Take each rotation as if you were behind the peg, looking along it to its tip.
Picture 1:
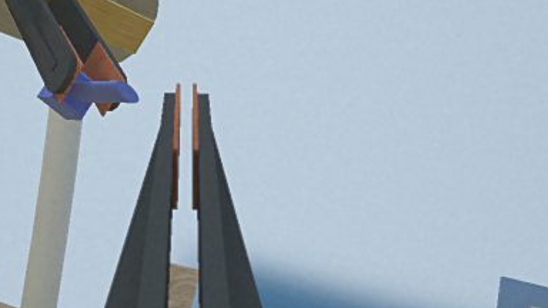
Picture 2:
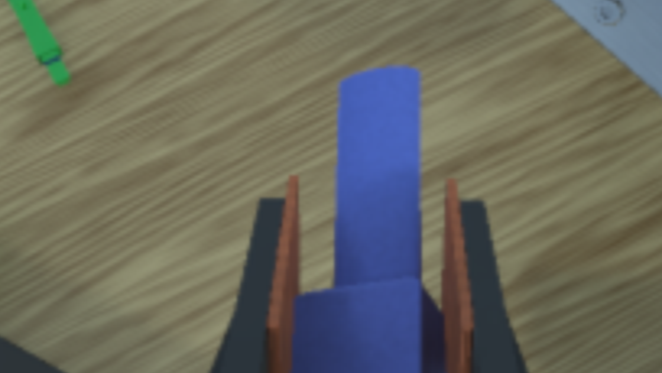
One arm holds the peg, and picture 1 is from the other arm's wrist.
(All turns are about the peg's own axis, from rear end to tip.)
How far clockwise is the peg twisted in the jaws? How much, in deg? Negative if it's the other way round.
-20
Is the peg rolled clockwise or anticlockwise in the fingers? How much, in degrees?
anticlockwise, 20°
